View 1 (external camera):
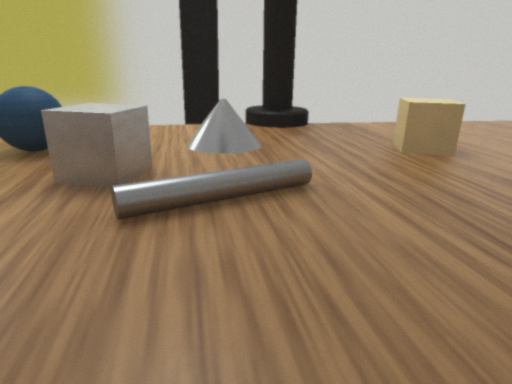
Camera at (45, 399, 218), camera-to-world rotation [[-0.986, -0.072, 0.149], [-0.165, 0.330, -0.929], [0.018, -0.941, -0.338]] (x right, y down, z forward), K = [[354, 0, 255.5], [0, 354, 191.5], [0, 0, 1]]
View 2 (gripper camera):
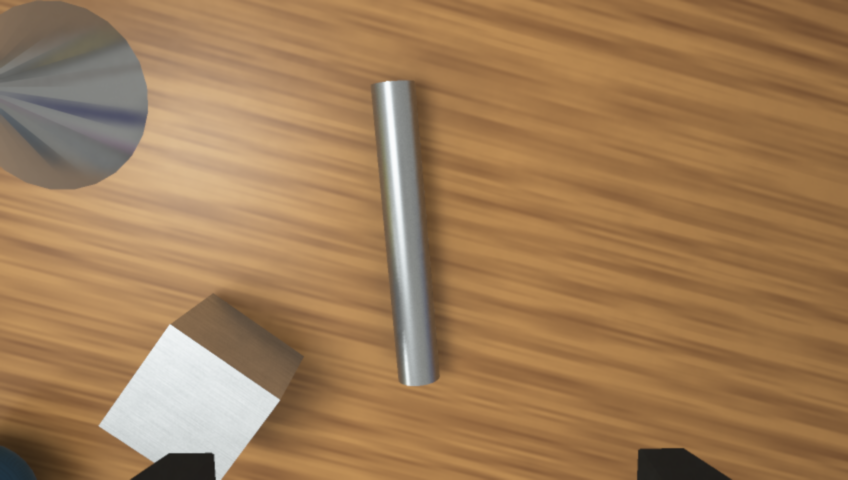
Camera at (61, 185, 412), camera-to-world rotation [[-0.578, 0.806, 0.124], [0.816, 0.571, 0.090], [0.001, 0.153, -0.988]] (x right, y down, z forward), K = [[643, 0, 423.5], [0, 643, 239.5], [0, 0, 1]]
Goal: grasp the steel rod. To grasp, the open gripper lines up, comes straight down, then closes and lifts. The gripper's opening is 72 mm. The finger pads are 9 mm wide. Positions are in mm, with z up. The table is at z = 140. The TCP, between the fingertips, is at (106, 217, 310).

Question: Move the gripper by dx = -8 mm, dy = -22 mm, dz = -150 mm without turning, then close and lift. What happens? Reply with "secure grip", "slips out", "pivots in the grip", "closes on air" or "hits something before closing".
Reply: closes on air

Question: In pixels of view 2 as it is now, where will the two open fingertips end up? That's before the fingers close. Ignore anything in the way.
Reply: (300, 233) and (481, 231)

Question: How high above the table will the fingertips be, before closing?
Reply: 20 mm
